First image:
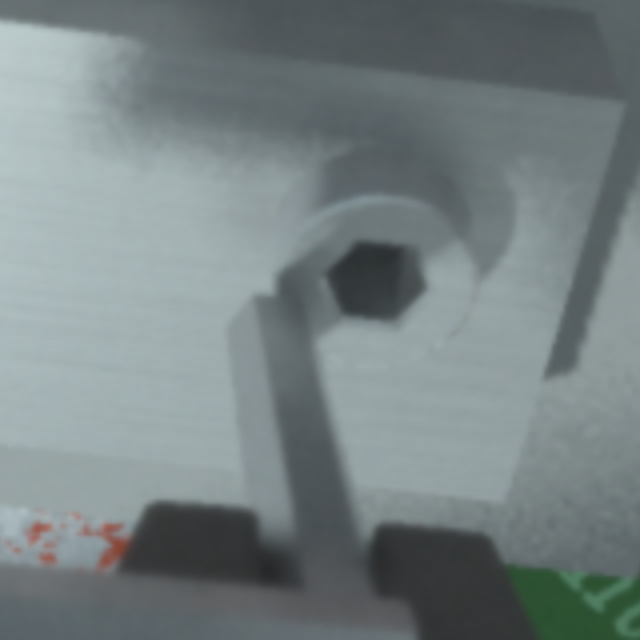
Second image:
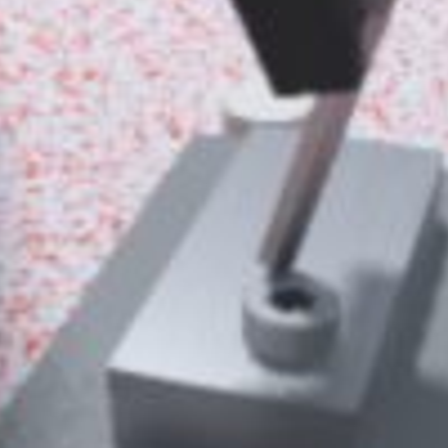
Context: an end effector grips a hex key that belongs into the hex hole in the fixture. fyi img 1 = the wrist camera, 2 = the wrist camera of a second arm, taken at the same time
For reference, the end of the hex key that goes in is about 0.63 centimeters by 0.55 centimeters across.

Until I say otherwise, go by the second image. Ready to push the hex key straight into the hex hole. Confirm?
No. Swing the hex key's tail end 16° left and 4° away from the camera, pivoting on its tip. Move the hex key 2 mm right and 8 mm toward the camera. Then guide it straight in.
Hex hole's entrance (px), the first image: (377, 286)
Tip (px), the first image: (270, 331)
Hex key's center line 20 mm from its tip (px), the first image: (291, 440)
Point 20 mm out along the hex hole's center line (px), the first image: (399, 472)
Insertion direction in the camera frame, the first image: [0.02, -0.57, 0.82]
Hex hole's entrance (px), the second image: (291, 297)
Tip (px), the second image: (275, 262)
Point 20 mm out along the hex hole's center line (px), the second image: (294, 175)
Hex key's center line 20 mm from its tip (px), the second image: (316, 153)
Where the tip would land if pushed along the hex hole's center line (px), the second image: (275, 267)
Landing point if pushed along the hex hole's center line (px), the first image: (270, 324)
